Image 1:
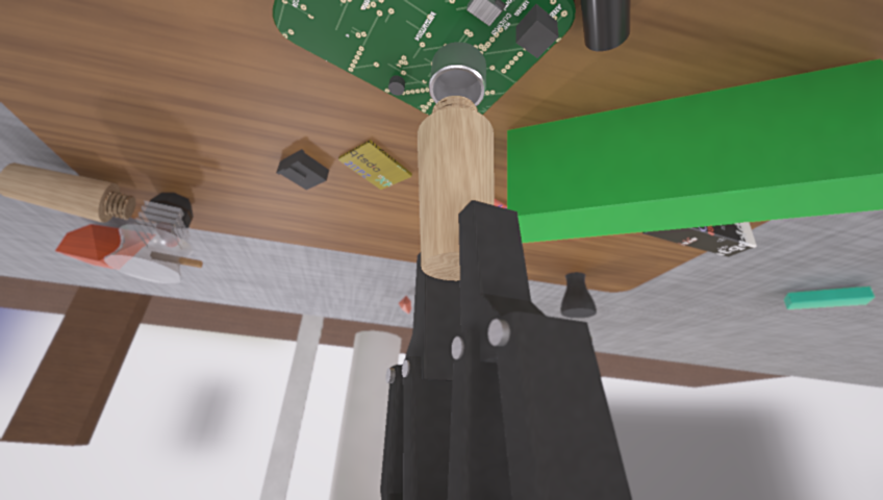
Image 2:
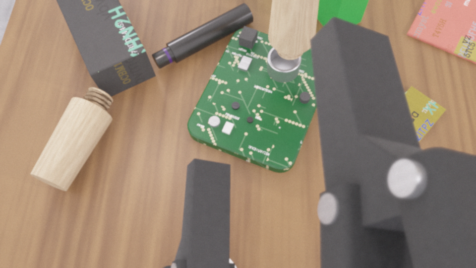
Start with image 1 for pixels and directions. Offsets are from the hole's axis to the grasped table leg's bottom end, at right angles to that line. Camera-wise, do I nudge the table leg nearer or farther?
nearer

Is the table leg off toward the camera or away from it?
away

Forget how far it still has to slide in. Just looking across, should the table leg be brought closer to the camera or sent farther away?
closer

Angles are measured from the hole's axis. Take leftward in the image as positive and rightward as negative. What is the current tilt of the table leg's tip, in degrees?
4°

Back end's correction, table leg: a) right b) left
b

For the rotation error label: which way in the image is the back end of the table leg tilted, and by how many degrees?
Right, 4°
